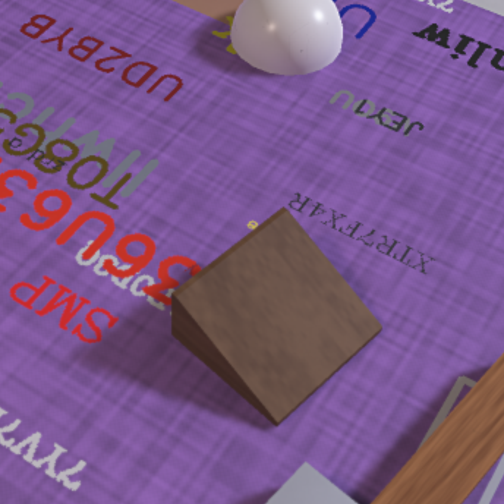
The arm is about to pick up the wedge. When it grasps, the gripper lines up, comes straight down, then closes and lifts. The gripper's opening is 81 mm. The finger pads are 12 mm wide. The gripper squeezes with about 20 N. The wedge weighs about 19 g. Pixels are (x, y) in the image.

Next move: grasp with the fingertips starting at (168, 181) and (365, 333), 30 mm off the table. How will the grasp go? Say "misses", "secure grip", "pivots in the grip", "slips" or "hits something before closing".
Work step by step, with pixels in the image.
Way in: clear.
Between the pads: nothing. They close 7 mm short of it.
Answer: misses
